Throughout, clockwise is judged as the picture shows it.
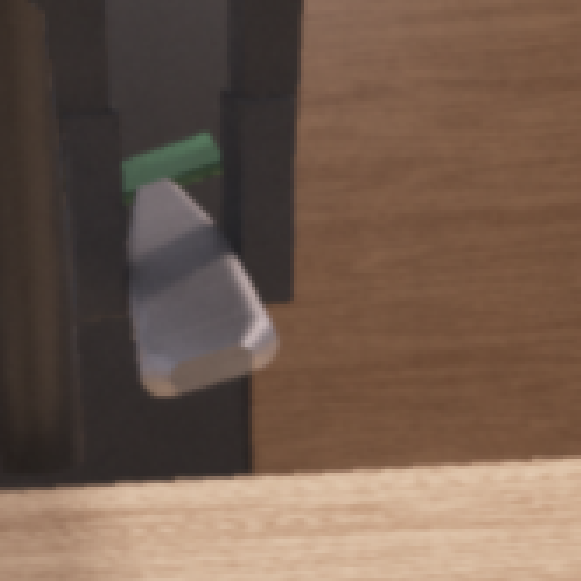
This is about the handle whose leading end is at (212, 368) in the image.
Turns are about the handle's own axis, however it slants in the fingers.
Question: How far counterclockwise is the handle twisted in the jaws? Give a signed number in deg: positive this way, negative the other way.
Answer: 14
